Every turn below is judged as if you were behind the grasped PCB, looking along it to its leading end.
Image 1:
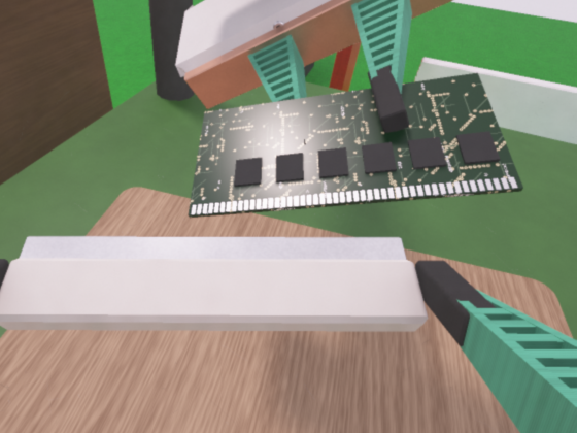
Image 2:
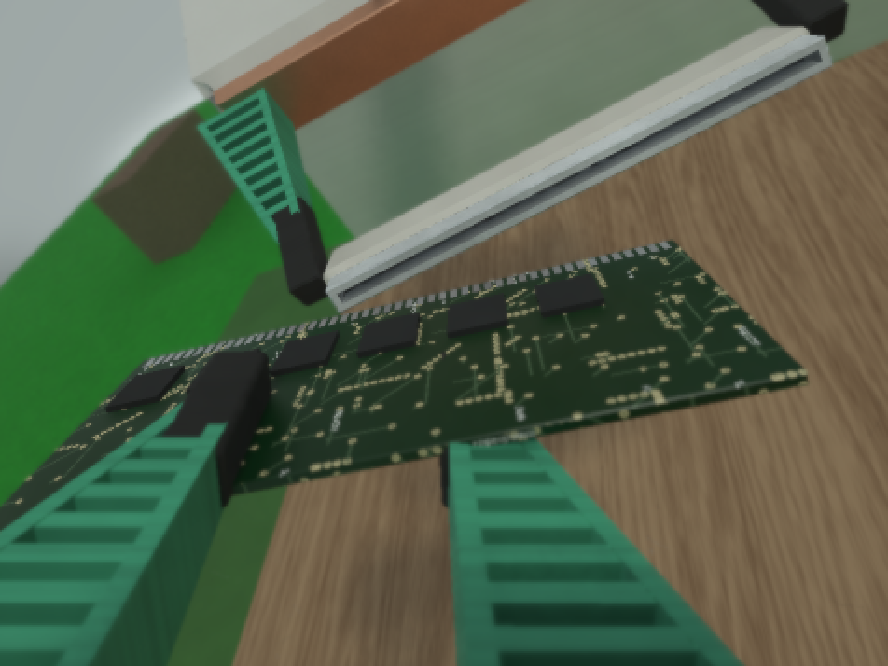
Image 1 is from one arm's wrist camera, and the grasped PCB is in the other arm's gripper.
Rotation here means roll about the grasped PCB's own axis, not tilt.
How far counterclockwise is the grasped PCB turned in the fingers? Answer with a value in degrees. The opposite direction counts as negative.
15

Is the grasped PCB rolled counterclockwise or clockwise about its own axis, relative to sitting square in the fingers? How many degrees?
counterclockwise, 15°

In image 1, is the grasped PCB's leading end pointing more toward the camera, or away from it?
toward
